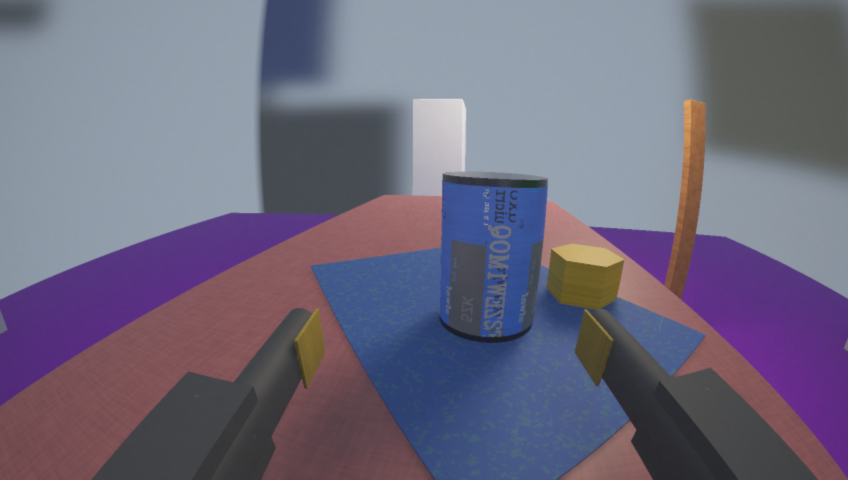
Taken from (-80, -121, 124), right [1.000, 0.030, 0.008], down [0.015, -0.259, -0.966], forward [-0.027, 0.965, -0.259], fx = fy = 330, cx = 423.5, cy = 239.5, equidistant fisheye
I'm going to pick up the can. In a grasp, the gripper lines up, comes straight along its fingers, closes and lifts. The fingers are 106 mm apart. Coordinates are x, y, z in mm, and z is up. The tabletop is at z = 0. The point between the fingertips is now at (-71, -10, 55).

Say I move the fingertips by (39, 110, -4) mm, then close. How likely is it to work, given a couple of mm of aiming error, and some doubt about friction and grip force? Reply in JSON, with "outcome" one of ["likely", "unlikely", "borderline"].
{"outcome": "likely"}

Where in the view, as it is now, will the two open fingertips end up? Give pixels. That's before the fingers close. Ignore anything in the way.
(426, 257) and (568, 258)

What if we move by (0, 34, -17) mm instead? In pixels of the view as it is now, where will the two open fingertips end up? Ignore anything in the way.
(346, 326) and (548, 327)

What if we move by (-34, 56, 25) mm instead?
(293, 236) and (485, 239)
